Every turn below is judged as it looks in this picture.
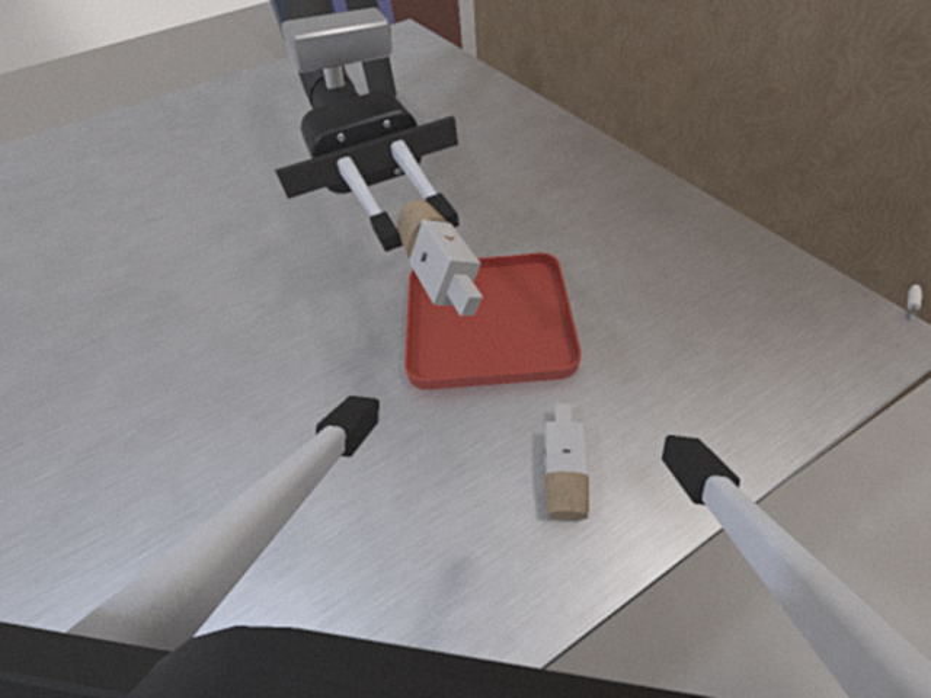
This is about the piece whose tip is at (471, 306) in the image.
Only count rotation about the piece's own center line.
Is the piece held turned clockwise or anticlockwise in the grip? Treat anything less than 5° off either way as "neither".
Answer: clockwise
